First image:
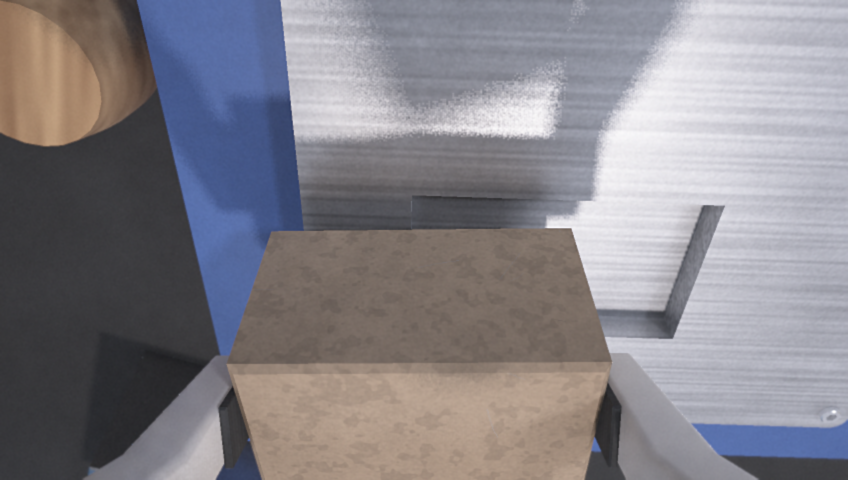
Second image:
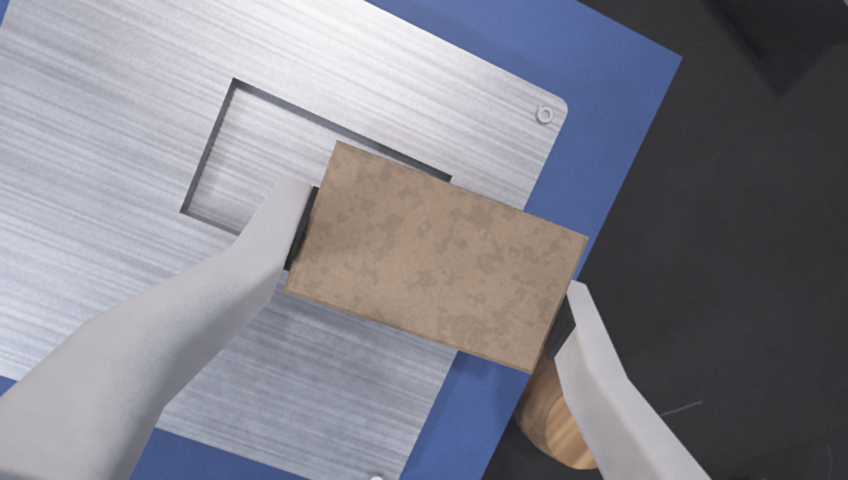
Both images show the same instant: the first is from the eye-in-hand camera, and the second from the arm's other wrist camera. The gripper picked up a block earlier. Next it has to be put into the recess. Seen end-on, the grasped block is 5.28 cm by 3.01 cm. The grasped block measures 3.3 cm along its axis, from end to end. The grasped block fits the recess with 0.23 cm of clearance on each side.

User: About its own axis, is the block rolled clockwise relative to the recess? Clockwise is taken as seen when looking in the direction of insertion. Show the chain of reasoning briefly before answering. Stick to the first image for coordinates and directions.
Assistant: Across its leading end, its midline runs from (290, 291) to (555, 289)
Matched to the recess, that would run from (289, 286) to (554, 294)
So it's rolled about 3° anticlockwise
Answer: no

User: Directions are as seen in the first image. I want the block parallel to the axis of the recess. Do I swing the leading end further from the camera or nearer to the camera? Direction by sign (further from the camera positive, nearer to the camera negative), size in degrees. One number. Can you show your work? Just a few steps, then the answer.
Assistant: If it were straight, the block would be seen about 41° from end-on
It's seen about 41° from end-on
Its tail end leans 41 - 41 = 0°
Answer: 0

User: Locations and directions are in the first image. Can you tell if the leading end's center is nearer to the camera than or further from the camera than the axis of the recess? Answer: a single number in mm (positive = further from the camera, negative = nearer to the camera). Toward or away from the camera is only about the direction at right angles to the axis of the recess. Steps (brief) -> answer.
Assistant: Leading end at (422, 290), recess at (553, 273)
Gap along the axis ≈ 6.1 mm
Pushed straight in, it lands at (422, 270)
Its miss has a component of 17.4 px nearer to the camera
Scale that way ≈ 3.85 px/mm
Offset = 17.4 / 3.85 = 4.5 mm
Answer: -4.5

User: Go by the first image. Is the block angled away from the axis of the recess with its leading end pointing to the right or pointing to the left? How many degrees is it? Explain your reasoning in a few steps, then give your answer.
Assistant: Leading end at (422, 290)
30 mm back along its center line: (420, 419)
If it were straight, that would be at (420, 419)
The difference has a component of 0.0 px to the right
At about 6.45 px/mm, that's 0.0 / 6.45 = 0.0 mm
Its tail end leans asin(0.0 / 30) = 0° that way
Answer: 0°
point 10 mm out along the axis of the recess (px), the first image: (561, 307)
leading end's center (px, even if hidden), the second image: (418, 237)
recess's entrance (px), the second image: (318, 193)
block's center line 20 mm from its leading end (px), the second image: (430, 252)
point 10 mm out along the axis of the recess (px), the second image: (317, 197)
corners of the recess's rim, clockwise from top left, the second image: (233, 76), (452, 175), (397, 300), (179, 212)
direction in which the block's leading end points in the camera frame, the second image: [-0.13, -0.17, 0.98]
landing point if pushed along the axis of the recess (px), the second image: (415, 234)
